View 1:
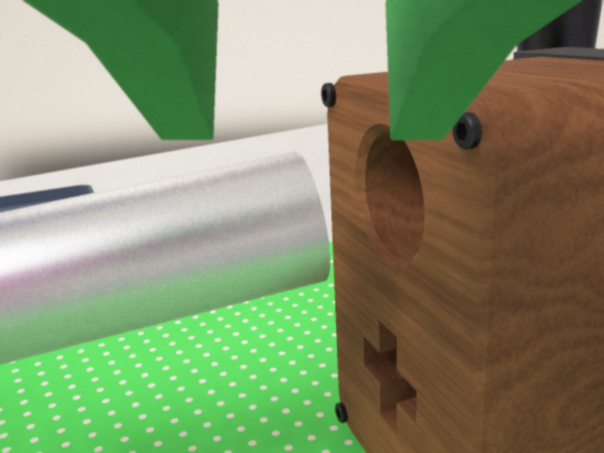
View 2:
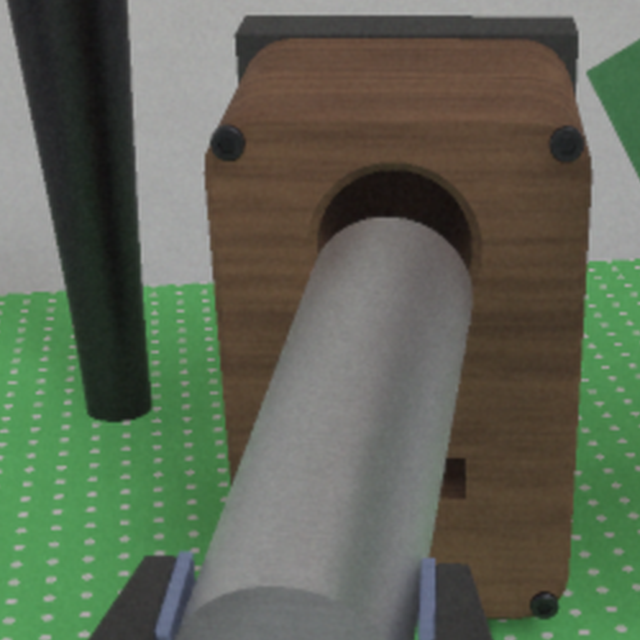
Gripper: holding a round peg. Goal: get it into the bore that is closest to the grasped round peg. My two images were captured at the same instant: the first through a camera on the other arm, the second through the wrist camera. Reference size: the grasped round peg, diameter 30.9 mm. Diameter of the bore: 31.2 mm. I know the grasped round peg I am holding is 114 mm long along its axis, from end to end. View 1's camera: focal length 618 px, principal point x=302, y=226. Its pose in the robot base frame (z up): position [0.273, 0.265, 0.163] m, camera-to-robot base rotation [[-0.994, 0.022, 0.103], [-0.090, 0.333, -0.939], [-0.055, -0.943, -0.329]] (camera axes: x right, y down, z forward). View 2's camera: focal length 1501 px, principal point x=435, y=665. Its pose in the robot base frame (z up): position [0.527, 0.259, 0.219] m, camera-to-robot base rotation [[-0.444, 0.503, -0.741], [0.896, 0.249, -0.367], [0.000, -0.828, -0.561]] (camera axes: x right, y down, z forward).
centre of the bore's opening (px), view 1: x=386, y=197
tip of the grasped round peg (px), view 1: x=308, y=216
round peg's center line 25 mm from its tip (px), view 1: x=201, y=241
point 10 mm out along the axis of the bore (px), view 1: x=348, y=203
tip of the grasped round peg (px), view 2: x=391, y=295
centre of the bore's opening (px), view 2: x=394, y=251
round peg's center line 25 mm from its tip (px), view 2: x=374, y=358
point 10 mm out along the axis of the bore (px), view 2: x=392, y=268
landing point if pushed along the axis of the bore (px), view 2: x=395, y=259
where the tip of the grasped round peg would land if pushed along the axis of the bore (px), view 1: x=386, y=203
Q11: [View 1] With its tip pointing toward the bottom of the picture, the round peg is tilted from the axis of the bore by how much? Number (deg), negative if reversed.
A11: -3.4
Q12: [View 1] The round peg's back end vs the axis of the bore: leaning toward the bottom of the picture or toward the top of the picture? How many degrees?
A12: 3.4° down
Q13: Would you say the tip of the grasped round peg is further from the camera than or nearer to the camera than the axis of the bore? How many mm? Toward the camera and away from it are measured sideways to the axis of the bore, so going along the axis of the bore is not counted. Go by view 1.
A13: 0 mm
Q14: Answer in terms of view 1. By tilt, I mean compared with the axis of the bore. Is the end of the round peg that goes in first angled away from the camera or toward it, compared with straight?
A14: toward
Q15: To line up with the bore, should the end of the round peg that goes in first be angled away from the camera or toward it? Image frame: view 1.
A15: away
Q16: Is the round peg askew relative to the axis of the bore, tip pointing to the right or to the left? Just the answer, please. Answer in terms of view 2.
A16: right
